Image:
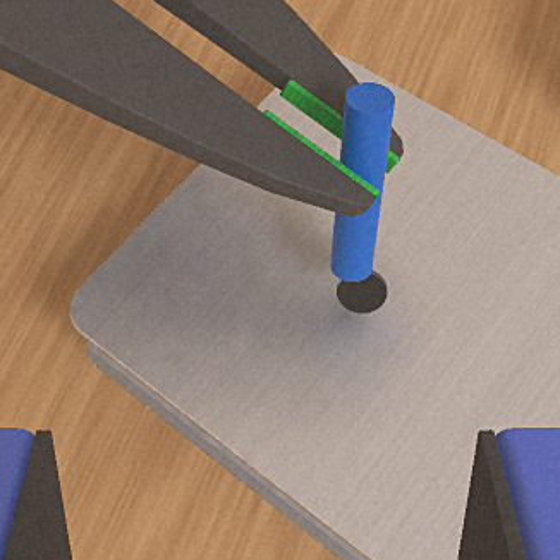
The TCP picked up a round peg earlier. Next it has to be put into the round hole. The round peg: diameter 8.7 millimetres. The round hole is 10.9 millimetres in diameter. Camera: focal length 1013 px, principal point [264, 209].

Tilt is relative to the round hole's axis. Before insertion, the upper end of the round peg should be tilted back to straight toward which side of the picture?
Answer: Left
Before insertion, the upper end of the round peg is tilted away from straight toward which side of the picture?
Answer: Right
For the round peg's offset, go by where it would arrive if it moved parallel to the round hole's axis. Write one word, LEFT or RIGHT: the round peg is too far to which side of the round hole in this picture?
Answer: LEFT
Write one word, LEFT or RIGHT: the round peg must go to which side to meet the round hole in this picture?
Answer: RIGHT
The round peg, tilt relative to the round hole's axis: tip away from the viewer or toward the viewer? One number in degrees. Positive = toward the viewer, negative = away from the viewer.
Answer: 13
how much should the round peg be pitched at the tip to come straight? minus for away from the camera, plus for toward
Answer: -13°
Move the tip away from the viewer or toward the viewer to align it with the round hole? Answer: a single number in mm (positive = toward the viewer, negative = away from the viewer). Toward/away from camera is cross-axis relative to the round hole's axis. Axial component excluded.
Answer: 0.4
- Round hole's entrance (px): [361, 290]
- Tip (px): [351, 266]
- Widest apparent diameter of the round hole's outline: 52 px
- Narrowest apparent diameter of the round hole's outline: 45 px
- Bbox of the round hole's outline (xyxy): [336, 267, 387, 313]
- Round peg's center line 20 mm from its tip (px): [359, 196]
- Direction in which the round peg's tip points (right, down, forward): [-0.01, 0.70, 0.71]
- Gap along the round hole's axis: 9.9 mm
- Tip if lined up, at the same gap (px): [362, 268]
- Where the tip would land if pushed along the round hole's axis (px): [350, 288]
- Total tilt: 13 degrees
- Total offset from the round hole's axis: 2.4 mm
